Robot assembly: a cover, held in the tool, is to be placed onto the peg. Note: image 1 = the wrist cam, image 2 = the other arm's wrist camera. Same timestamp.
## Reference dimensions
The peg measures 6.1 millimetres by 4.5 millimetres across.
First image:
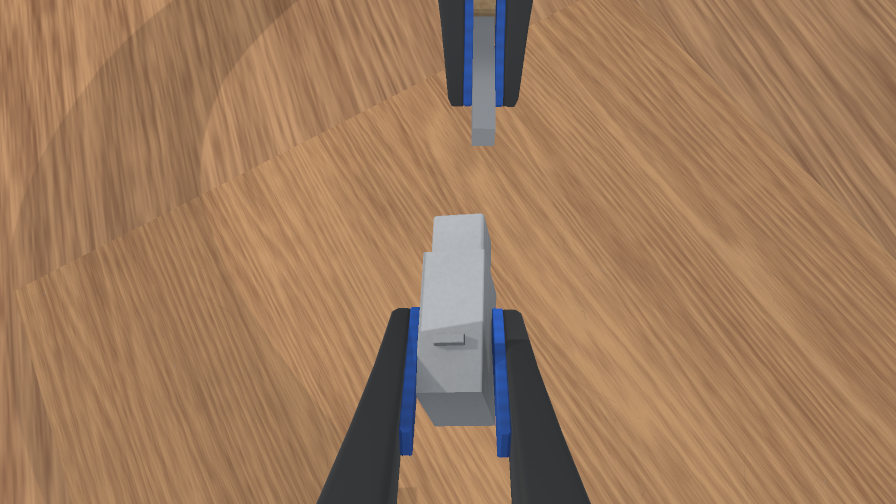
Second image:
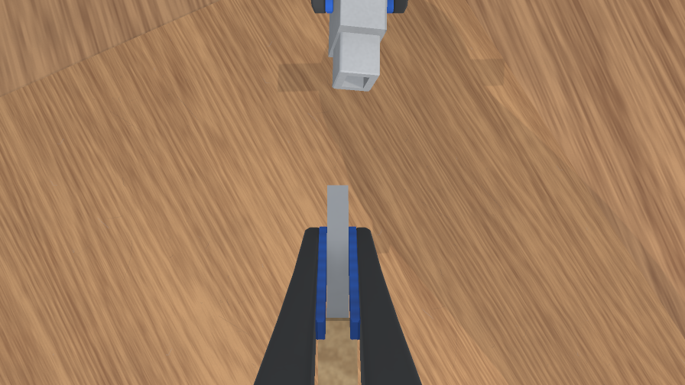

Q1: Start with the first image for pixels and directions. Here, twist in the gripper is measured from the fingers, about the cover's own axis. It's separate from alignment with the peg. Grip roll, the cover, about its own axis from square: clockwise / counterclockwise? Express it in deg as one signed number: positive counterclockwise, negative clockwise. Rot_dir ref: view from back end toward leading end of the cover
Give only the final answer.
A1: 10
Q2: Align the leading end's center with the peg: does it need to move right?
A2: yes
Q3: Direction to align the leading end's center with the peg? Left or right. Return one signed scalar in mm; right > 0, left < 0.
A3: 3.8
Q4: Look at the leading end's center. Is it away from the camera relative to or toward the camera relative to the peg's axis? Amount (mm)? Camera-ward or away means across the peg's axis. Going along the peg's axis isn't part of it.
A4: toward, 5.6 mm
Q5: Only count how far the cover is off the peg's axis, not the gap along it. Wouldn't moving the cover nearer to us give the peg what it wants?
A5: No
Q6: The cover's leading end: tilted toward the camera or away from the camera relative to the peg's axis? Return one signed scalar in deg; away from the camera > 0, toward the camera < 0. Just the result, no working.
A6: 5
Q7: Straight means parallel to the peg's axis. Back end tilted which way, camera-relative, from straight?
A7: Toward the camera.
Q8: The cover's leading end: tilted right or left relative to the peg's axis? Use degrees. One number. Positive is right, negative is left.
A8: 1
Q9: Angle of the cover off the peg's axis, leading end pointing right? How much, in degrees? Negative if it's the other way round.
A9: 1
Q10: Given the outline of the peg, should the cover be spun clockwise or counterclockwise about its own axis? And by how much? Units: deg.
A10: clockwise, 10 degrees
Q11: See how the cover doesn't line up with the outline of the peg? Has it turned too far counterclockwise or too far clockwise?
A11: counterclockwise
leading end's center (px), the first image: (463, 229)
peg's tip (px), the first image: (483, 137)
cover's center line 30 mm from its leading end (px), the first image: (457, 390)
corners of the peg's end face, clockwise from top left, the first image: (472, 128), (495, 128), (494, 146), (471, 145)
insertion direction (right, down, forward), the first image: [0.02, -0.91, 0.42]
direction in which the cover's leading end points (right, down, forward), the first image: [0.04, -0.87, 0.50]
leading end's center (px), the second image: (355, 82)
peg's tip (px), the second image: (337, 189)
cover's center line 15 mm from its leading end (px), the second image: (356, 19)
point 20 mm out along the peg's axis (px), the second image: (337, 105)
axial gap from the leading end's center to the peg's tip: 23.2 mm
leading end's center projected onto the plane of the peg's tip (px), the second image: (356, 182)
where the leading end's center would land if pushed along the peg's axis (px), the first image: (464, 121)
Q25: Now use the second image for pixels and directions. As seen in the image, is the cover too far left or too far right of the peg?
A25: Too far right
